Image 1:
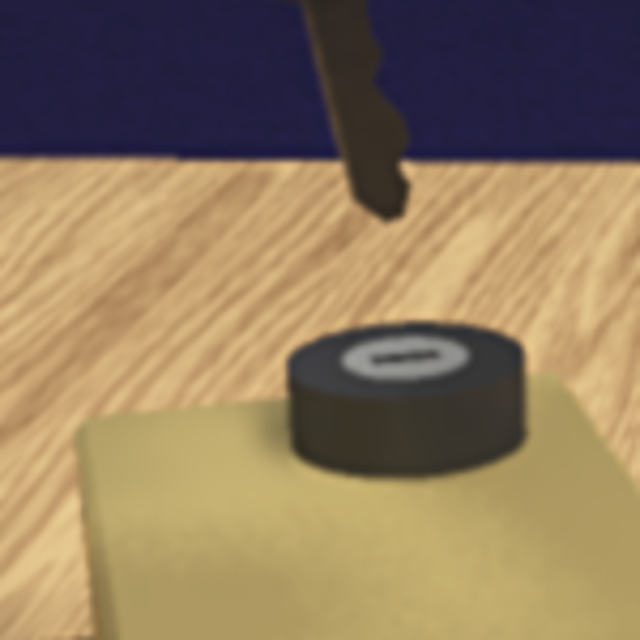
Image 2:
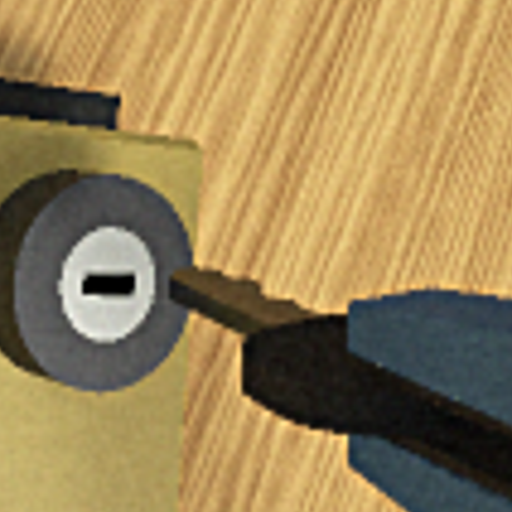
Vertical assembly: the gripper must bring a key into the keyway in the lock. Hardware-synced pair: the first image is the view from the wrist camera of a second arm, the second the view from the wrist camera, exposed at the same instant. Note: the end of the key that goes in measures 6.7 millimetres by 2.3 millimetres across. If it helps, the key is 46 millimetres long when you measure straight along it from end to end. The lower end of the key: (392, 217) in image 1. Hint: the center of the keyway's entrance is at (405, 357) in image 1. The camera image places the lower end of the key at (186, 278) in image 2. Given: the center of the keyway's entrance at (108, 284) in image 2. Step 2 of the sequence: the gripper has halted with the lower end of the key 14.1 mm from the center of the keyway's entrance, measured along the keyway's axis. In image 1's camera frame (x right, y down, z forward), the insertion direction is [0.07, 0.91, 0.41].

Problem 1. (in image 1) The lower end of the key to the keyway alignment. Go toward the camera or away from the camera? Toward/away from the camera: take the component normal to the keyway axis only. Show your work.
Image 1: tip at (392, 217), keyway at (405, 357)
Image 2: tip at (186, 278), keyway at (108, 284)
Let g be the gap along the axis, d the offset away from image 1's camera, and s the offset to the right in image 1
s ≈ -0.7 mm
In image 1 it looks 14.1 mm out along the axis: 0.95 g + 0.32 d = 14.1
In image 2 it looks -2.3 mm across the axis (down is positive): -1.0 d = -2.3
Solving: g = 14.1 mm, d = 2.3 mm
Final answer: toward
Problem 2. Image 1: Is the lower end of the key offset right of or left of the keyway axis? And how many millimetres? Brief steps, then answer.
Tip at (392, 217), keyway at (405, 357)
Gap along the axis ≈ 14.1 mm
Pushed straight in, it lands at (397, 351)
Its miss has a component of 7.3 px left
Scale that way ≈ 9.8 px/mm
Offset = 7.3 / 9.8 = 0.7 mm
Final answer: 0.7 mm left
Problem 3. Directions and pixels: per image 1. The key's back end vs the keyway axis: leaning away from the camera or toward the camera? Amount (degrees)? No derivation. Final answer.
8° toward
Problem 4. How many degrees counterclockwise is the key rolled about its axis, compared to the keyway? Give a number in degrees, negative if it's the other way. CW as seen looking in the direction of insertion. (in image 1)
10
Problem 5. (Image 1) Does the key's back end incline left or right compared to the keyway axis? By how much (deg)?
11° left
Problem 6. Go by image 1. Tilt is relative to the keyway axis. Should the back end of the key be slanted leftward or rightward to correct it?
It should be slanted rightward.
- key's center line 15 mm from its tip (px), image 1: (357, 78)
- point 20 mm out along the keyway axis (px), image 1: (397, 165)
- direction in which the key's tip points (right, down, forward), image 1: [0.26, 0.82, 0.50]
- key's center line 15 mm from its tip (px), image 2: (258, 311)
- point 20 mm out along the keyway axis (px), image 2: (224, 308)
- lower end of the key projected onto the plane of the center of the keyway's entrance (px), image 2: (107, 263)
